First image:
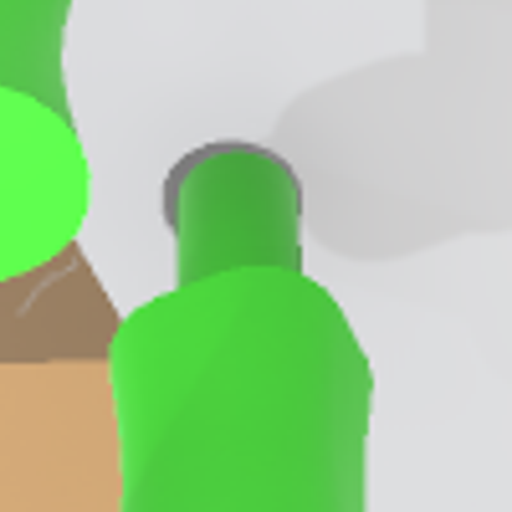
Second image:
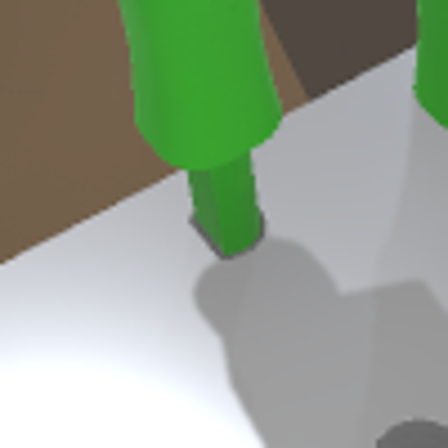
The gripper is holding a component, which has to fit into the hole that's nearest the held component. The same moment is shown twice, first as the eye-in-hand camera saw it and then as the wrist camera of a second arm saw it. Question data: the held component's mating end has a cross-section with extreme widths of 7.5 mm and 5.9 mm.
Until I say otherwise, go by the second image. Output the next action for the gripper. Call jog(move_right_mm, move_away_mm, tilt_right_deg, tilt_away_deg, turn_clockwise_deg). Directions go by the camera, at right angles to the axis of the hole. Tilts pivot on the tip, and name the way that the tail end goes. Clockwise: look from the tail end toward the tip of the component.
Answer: jog(-0.2, 0.4, 0, 1, 0)
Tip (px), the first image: (237, 200)
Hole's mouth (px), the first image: (231, 201)
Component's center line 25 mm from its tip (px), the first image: (243, 444)
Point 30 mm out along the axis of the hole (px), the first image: (231, 504)
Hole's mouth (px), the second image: (225, 227)
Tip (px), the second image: (227, 229)
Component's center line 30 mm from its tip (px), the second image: (194, 33)
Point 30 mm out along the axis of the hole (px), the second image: (190, 30)
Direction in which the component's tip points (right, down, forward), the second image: [0.07, 0.72, 0.69]
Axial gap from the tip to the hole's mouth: 0.2 mm
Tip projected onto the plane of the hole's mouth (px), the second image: (227, 230)
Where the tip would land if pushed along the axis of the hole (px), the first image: (237, 198)

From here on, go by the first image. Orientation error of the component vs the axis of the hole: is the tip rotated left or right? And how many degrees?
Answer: Left, 1°
